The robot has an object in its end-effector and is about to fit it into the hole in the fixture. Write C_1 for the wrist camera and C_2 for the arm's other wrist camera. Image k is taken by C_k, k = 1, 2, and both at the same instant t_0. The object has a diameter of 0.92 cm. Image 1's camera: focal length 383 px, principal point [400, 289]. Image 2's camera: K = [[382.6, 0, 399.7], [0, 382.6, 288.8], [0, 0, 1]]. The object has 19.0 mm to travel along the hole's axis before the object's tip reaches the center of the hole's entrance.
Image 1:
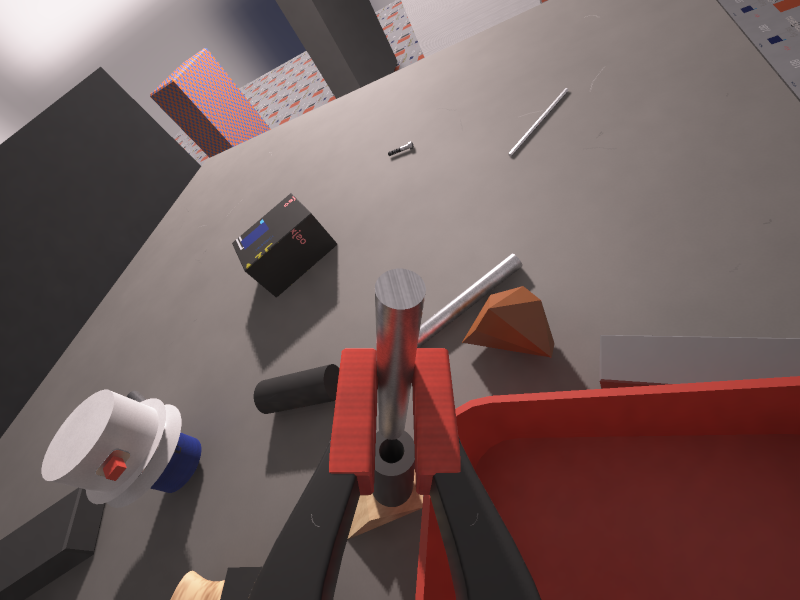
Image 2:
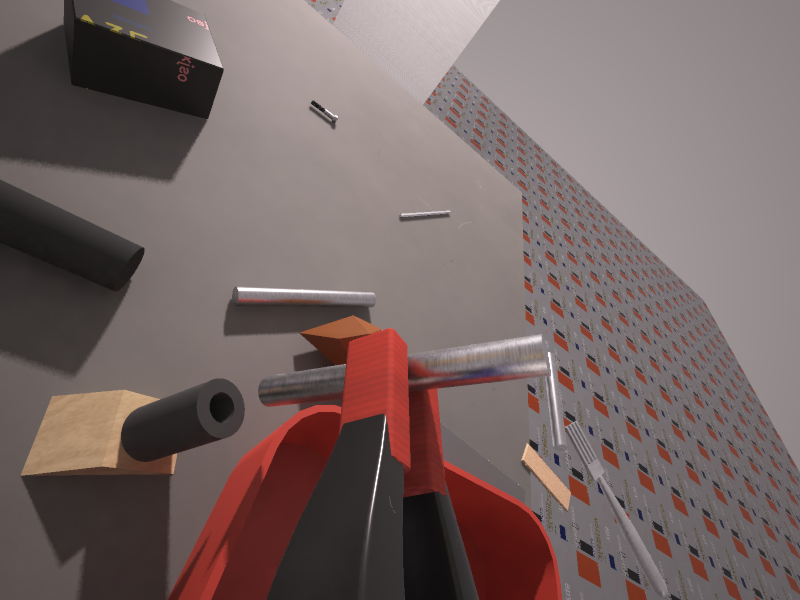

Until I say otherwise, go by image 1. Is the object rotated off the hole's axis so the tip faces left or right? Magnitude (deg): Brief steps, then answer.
Tip at [391, 426]
50 mm back along its center line: [395, 362]
If it were straight, that would be at [390, 332]
The difference has a component of 4.6 px right
At about 4.0 px/mm, that's 4.6 / 4.0 = 1.2 mm
Its back end leans asin(1.2 / 50) = 1° that way, so its tip points left
=> 1° left

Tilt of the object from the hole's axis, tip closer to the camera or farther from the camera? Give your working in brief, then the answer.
If it were straight, the object would be seen about 27° from end-on
It's seen about 17° from end-on
Its back end leans 27 - 17 = 10° closer to the camera, so its tip points farther from the camera
=> Farther
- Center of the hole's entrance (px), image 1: [391, 450]
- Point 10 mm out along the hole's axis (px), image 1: [391, 438]
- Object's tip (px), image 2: [269, 391]
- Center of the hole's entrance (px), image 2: [222, 407]
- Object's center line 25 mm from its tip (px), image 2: [337, 382]
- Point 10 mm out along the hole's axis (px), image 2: [246, 399]
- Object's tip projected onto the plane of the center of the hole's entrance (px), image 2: [222, 407]
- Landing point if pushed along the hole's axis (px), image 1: [392, 450]
